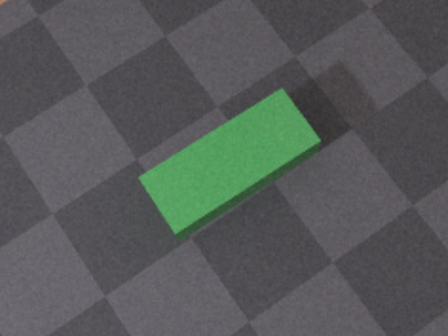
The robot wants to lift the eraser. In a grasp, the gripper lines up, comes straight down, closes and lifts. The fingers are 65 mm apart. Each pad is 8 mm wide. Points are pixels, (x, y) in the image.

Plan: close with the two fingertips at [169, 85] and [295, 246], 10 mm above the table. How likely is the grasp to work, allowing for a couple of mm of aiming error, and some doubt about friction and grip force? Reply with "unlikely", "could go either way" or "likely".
could go either way
